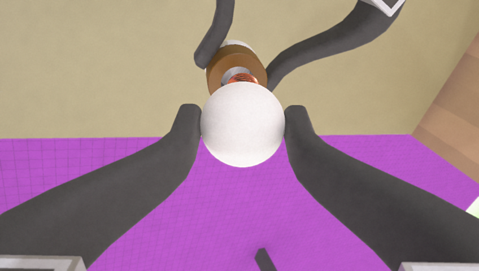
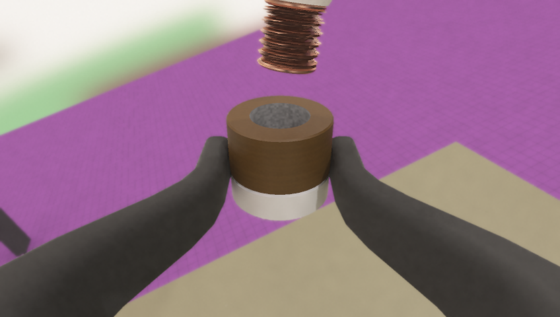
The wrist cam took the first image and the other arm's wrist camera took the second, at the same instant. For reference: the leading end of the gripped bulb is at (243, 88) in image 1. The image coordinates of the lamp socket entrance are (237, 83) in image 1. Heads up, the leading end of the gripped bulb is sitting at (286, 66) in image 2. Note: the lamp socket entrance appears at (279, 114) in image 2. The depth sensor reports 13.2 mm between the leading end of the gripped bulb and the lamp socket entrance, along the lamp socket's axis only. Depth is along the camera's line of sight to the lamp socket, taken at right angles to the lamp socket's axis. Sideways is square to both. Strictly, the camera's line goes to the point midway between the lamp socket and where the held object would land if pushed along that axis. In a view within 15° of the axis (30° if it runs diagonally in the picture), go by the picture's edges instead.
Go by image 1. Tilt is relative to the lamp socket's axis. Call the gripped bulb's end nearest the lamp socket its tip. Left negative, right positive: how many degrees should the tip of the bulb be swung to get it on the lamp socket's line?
-9°
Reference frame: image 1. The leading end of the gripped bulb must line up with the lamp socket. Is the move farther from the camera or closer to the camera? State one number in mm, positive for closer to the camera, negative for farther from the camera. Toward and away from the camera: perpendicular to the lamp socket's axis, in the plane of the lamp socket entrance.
-2.8
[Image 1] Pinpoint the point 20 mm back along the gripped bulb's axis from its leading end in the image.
(242, 109)
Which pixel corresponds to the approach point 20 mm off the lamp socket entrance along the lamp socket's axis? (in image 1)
(245, 101)
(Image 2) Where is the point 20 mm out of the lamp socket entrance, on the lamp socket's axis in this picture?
(279, 33)
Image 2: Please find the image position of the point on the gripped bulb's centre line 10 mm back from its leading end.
(293, 20)
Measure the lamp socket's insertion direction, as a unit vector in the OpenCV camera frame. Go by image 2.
[0.00, 0.85, 0.52]
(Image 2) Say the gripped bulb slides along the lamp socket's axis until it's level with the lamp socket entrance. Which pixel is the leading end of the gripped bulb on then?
(286, 119)
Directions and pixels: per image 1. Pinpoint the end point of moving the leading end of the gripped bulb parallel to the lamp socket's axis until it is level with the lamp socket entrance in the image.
(238, 76)
